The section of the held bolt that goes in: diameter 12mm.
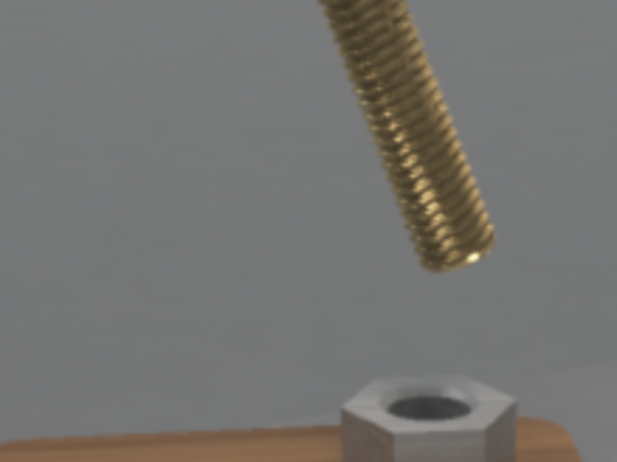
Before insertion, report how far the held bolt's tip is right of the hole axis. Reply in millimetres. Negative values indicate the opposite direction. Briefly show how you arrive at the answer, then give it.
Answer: Tip at (459, 254), hole at (429, 403)
Gap along the axis ≈ 23.6 mm
Pushed straight in, it lands at (458, 406)
Its miss has a component of 29.2 px right
Scale that way ≈ 6.77 px/mm
Offset = 29.2 / 6.77 = 4.3 mm
Answer: +4.3
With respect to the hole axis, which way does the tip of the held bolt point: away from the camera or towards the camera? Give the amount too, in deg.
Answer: Away, 5°
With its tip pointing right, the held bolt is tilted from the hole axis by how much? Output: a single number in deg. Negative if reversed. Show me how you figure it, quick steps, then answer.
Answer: Tip at (459, 254)
30 mm back along its center line: (387, 67)
If it were straight, that would be at (460, 49)
The difference has a component of 72.8 px left
At about 7.14 px/mm, that's 72.8 / 7.14 = 10.2 mm
Its back end leans asin(10.2 / 30) = 20° that way, so its tip points right
Answer: +20
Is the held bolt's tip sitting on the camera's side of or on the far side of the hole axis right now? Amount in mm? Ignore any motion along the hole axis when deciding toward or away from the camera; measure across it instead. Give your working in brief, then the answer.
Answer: Tip at (459, 254), hole at (429, 403)
Gap along the axis ≈ 23.6 mm
Pushed straight in, it lands at (458, 406)
Its miss has a component of 3.1 px towards the camera
Scale that way ≈ 2.41 px/mm
Offset = 3.1 / 2.41 = 1.3 mm
Answer: Camera's side, 1.3 mm
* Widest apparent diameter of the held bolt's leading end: 79 px
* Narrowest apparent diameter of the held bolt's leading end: 29 px
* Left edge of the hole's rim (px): (387, 402)
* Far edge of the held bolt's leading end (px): (458, 239)
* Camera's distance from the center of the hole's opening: 35.8 cm
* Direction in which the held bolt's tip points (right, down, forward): [0.35, 0.86, 0.37]
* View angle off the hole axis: 69°
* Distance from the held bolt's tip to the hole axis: 4.5 mm
